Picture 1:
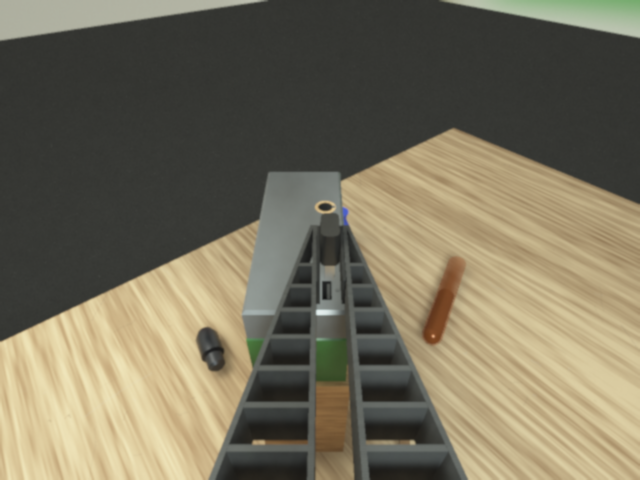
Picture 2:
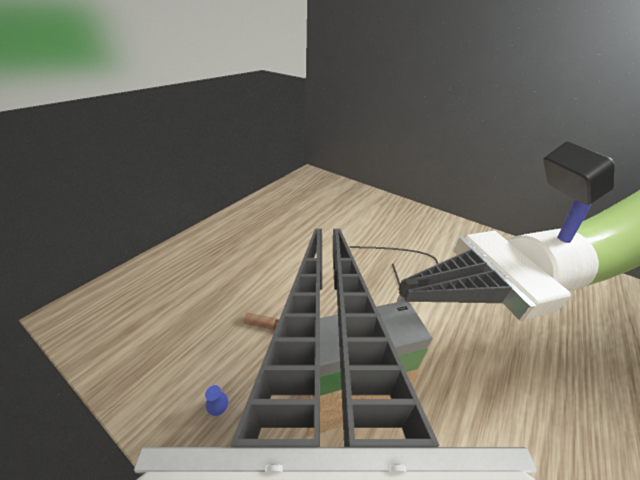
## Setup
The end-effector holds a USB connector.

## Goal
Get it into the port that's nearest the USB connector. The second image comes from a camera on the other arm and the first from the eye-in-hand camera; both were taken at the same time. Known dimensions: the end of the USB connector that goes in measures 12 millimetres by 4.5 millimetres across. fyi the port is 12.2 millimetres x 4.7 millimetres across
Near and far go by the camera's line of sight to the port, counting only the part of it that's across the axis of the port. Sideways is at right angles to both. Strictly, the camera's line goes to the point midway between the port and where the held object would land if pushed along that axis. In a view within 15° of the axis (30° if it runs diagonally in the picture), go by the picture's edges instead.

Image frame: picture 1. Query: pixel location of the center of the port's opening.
[326, 290]
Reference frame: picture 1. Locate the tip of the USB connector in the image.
[329, 269]
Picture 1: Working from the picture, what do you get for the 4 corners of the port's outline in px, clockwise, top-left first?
[321, 281], [331, 281], [331, 300], [322, 300]
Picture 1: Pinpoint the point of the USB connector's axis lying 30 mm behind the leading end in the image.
[330, 226]
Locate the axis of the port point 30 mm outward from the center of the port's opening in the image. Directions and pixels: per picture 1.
[327, 245]
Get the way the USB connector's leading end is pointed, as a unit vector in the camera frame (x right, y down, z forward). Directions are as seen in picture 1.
[0.00, 0.66, 0.75]
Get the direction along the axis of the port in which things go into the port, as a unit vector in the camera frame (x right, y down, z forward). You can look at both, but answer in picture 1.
[0.00, 0.74, 0.67]
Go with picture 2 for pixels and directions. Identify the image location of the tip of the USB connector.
[401, 301]
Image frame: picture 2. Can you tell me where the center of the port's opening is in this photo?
[402, 308]
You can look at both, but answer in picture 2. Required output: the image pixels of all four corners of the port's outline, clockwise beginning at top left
[396, 308], [406, 305], [408, 309], [398, 311]
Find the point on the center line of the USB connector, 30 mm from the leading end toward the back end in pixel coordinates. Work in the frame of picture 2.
[411, 282]
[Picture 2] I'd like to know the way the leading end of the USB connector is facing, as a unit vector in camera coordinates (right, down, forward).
[-0.16, 0.79, 0.59]
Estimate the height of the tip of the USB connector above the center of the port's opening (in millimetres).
11 mm
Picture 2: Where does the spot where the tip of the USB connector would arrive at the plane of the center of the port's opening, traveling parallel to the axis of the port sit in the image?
[399, 308]
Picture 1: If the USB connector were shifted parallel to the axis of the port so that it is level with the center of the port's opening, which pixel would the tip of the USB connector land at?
[328, 285]
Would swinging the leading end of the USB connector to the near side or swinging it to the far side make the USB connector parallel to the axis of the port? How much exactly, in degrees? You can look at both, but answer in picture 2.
Far side, 4°
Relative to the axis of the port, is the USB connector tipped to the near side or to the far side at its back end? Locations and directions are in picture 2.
Far side
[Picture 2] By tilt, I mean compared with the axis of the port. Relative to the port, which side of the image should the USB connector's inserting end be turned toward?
Right
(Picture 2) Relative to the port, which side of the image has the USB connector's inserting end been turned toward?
Left
